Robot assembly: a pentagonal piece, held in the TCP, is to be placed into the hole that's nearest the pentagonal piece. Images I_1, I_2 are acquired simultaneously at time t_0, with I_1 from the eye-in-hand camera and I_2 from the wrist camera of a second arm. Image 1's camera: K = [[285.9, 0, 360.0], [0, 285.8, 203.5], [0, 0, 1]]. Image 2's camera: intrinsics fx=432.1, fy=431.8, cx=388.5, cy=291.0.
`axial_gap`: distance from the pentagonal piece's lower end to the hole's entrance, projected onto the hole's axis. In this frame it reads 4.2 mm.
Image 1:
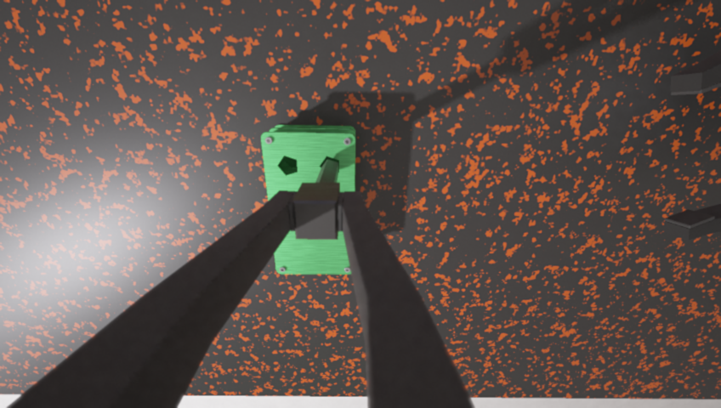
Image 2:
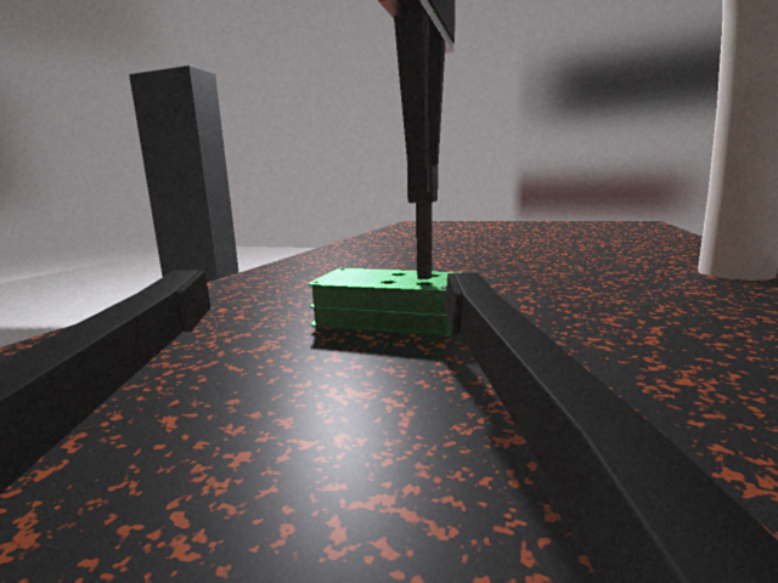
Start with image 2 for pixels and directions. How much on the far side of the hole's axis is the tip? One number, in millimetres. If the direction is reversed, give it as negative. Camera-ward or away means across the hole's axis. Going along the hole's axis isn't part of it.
-0.7
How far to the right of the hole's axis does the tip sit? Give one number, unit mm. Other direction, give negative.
-0.2
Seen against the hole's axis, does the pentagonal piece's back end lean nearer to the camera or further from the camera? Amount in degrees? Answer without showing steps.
0°
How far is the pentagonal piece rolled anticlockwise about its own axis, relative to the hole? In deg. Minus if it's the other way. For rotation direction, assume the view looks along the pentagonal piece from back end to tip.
0
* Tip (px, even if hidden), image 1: (330, 167)
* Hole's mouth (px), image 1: (330, 166)
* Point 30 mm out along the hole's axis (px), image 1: (326, 179)
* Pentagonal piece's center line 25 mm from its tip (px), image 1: (327, 179)
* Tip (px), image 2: (423, 278)
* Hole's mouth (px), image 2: (424, 283)
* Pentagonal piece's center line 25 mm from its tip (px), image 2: (423, 245)
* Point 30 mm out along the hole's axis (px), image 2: (423, 244)
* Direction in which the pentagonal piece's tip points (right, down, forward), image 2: [0.03, 0.97, 0.25]
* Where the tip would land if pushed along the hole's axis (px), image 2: (423, 283)
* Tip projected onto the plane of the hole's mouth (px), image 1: (331, 166)
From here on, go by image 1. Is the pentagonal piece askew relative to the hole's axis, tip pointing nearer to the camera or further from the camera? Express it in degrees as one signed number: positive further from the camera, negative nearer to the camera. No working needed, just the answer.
0
